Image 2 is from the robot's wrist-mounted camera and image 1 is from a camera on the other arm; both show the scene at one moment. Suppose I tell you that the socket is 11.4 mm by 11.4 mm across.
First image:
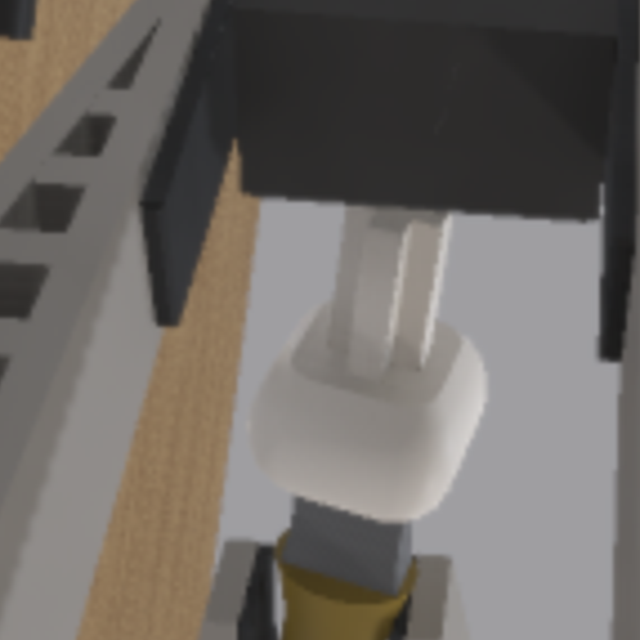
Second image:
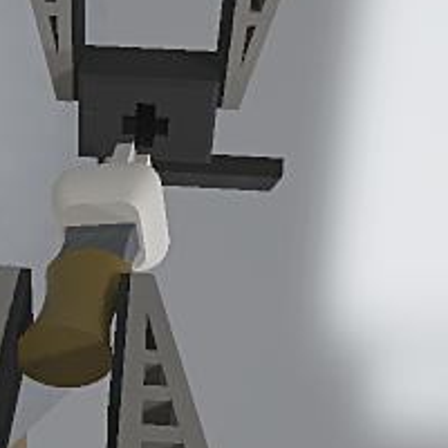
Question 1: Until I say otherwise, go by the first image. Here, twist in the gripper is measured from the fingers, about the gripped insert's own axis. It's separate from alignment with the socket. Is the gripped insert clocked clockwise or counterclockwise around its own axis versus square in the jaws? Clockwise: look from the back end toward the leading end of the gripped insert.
Counterclockwise

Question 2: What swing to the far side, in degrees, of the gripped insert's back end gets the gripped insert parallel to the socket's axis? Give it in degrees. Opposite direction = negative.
+1

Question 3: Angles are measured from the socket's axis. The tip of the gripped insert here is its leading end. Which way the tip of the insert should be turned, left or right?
It should be turned to the left.

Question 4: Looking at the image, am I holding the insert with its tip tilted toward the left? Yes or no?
No

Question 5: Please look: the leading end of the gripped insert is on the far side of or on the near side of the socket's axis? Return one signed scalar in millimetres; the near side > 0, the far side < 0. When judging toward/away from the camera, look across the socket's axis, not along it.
-5.4

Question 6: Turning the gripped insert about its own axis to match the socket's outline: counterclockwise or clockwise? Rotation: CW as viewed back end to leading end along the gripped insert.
Clockwise
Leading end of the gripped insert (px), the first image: (400, 206)
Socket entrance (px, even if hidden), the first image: (428, 152)
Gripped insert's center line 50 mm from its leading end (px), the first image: (347, 555)
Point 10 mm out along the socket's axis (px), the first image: (426, 235)
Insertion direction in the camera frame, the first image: [0.05, -0.86, -0.50]
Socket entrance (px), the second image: (144, 125)
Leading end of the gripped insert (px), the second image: (129, 163)
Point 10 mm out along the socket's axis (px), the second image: (143, 144)
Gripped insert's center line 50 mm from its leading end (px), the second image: (90, 275)
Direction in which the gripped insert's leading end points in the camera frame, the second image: [0.16, -0.59, 0.79]
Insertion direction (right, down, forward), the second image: [0.05, -0.63, 0.78]
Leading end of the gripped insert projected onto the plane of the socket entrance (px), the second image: (130, 144)
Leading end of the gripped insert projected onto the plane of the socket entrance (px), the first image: (402, 124)
